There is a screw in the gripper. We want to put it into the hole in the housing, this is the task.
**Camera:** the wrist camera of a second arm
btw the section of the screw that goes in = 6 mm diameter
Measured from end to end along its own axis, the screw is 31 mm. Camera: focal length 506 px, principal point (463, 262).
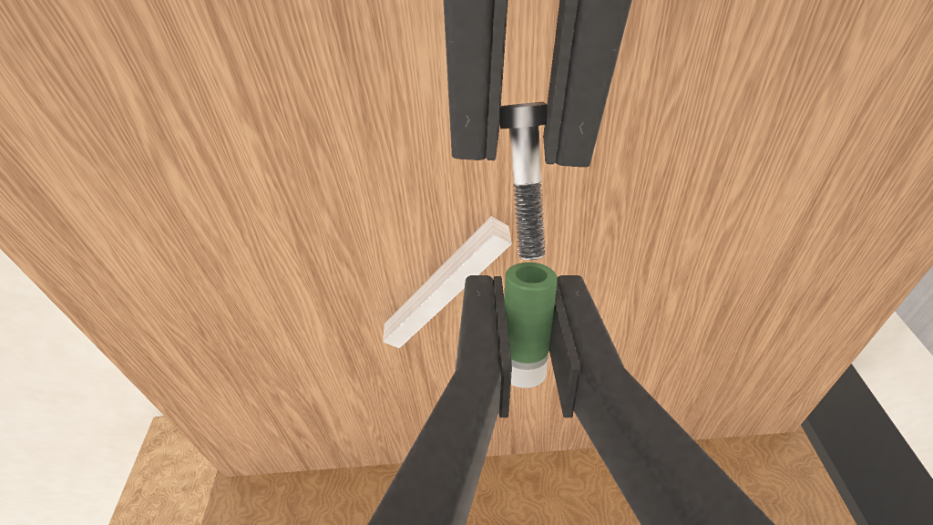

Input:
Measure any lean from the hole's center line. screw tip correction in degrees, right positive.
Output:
-8

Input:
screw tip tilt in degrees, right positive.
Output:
8

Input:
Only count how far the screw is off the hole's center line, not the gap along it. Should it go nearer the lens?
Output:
Yes

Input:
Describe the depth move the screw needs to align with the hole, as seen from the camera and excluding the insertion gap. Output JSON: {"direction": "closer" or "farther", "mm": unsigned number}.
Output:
{"direction": "closer", "mm": 3}

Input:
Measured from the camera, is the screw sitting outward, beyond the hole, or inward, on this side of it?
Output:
Outward

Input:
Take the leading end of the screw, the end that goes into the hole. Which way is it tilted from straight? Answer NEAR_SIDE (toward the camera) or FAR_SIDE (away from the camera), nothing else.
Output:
NEAR_SIDE

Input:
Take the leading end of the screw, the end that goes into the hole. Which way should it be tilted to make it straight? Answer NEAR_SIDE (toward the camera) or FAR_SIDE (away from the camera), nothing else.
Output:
FAR_SIDE

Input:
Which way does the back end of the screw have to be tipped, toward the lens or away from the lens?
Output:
Toward the lens
